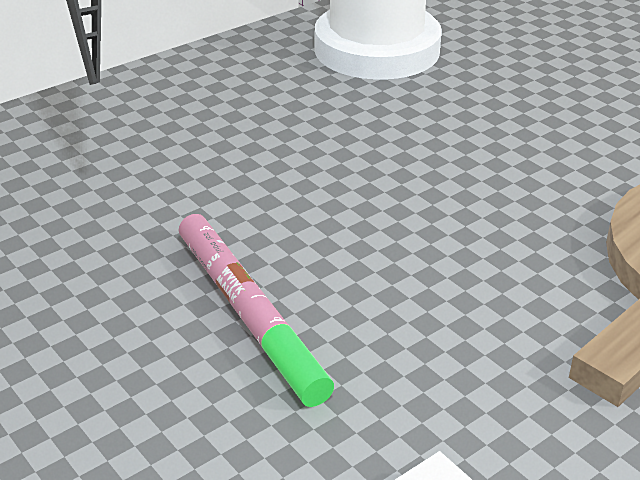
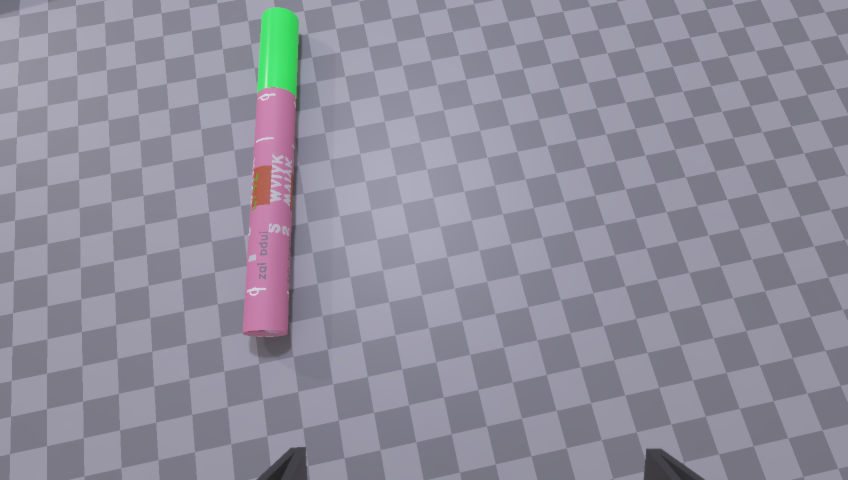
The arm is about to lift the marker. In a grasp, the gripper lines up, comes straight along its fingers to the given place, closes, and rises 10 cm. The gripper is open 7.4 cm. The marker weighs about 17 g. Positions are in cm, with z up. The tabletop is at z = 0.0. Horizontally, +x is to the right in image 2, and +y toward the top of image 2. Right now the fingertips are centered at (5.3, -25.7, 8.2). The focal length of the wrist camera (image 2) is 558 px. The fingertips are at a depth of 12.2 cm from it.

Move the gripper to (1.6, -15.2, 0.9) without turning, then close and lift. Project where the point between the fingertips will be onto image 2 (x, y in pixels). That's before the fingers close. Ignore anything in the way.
(361, 174)

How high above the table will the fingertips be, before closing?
0.9 cm

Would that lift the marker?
No.
